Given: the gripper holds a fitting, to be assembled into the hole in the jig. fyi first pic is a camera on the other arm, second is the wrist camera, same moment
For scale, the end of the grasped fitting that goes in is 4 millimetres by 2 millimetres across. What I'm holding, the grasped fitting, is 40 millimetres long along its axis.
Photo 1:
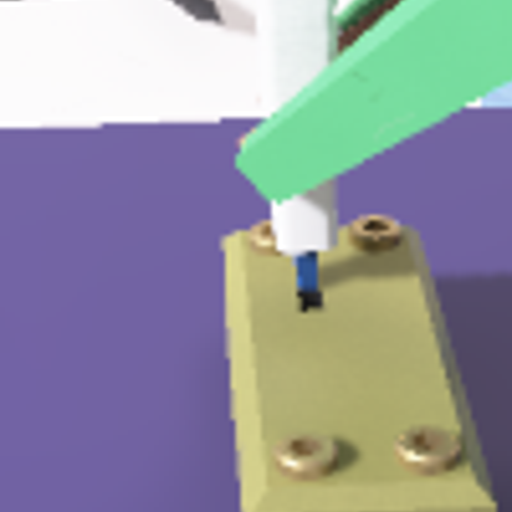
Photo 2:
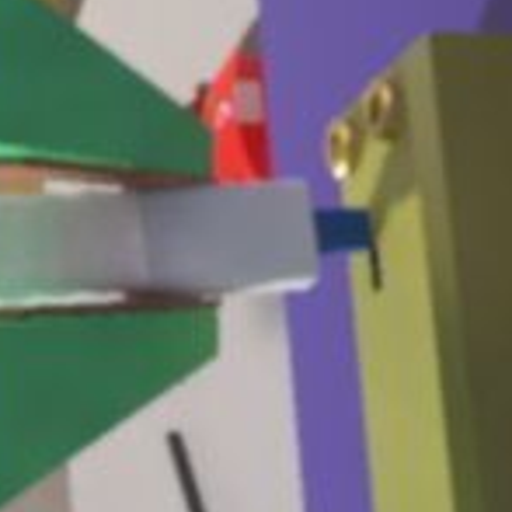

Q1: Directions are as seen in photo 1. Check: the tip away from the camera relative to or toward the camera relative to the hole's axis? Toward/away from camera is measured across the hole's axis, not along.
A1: Away

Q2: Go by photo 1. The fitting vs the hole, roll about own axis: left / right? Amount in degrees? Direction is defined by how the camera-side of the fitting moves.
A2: Hard to tell from this view: somewhere between 8° left and 24° right. I'd look again from closer, or from another side.

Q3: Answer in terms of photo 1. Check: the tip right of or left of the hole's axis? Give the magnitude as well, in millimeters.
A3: 0 mm

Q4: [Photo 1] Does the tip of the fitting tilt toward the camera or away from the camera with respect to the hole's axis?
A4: Away

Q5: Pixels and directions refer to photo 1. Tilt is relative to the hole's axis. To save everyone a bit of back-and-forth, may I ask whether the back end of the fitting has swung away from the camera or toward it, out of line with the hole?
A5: Toward

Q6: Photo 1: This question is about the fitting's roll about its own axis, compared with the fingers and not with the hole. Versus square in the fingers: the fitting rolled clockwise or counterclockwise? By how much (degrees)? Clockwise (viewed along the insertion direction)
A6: Hard to tell from this view: somewhere between 5° counterclockwise and 36° counterclockwise. A closer look or another angle would help.

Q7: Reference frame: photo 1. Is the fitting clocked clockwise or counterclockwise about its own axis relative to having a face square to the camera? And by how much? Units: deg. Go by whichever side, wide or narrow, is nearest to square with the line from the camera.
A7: Can't tell exactly from this view: somewhere between 22° clockwise and 41° counterclockwise. I'd look again from closer, or from another side.

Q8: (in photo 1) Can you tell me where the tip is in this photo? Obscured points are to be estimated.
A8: (306, 280)

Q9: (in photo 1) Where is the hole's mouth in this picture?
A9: (310, 300)

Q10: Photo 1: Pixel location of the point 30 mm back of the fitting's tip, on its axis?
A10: (296, 21)

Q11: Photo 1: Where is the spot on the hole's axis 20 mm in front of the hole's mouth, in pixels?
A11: (309, 124)

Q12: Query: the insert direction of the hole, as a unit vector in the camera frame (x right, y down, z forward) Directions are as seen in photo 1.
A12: [0.03, 0.90, 0.44]

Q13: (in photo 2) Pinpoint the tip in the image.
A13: (368, 229)

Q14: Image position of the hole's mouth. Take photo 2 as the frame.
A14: (375, 267)

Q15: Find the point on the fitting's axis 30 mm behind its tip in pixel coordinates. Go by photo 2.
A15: (50, 252)

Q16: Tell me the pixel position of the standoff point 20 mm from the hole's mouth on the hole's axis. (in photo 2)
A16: (167, 270)

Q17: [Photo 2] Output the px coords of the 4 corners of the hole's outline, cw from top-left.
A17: (368, 247), (377, 240), (382, 287), (372, 293)

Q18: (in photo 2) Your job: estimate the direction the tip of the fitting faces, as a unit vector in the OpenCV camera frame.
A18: [0.95, -0.08, 0.32]

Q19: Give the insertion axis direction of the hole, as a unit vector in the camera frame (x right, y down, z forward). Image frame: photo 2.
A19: [0.94, -0.02, 0.33]

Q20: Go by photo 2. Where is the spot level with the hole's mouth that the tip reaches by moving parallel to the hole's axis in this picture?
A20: (370, 229)

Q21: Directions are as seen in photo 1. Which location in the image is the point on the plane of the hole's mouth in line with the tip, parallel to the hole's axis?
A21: (306, 283)
